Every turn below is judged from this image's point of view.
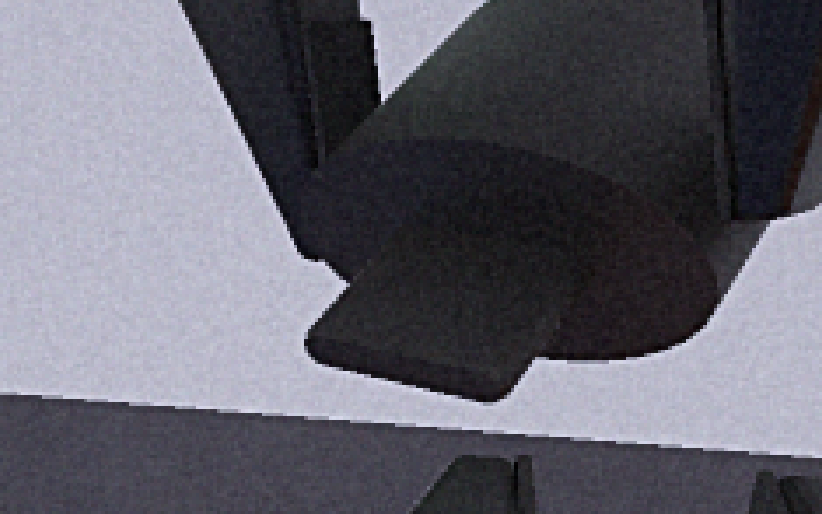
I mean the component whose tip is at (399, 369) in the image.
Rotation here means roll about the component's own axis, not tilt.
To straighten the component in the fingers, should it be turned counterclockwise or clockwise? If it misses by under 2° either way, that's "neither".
counterclockwise
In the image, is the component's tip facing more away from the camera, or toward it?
toward
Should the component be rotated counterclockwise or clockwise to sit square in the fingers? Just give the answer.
counterclockwise
